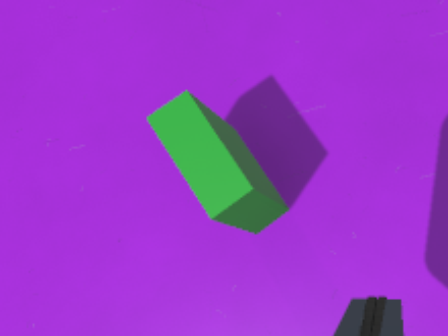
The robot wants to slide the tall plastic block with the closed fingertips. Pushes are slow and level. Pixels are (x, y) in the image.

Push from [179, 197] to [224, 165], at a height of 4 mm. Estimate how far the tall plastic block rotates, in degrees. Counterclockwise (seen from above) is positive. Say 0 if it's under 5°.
-23
